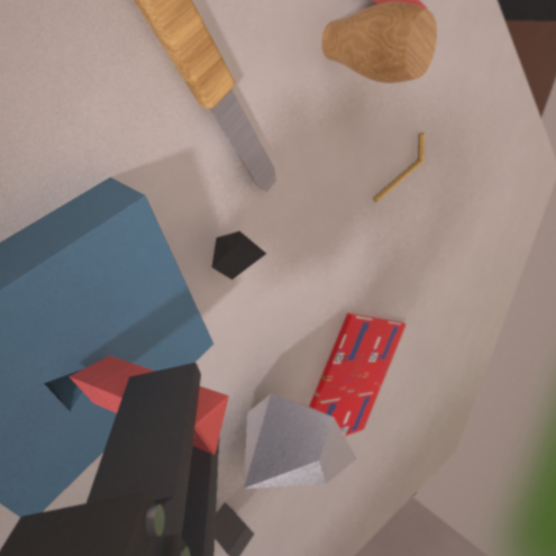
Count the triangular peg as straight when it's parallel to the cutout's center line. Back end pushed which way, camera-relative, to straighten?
Away from the camera.
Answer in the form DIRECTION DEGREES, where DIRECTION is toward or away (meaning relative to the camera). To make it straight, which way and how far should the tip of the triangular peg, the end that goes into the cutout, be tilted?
toward 6
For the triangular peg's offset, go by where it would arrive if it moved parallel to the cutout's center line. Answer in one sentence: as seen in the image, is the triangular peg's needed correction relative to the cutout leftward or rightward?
Its needed correction is leftward.
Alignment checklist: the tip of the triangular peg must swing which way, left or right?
right
